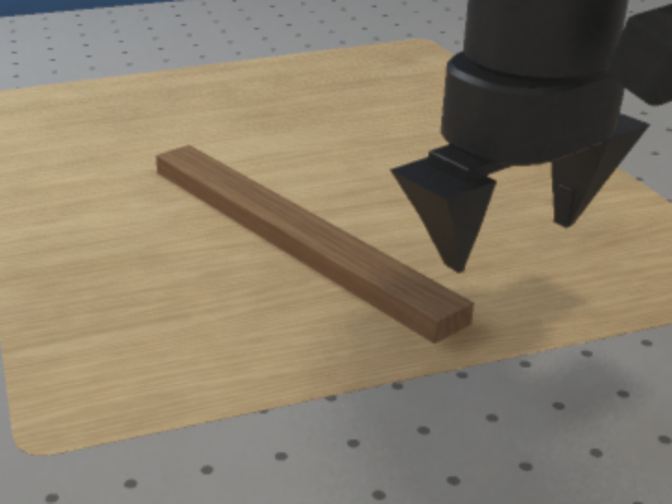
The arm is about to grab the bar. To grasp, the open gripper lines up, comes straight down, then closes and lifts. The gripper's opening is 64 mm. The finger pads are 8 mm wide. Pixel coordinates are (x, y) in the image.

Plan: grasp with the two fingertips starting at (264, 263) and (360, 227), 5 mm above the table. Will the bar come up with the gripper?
Yes.
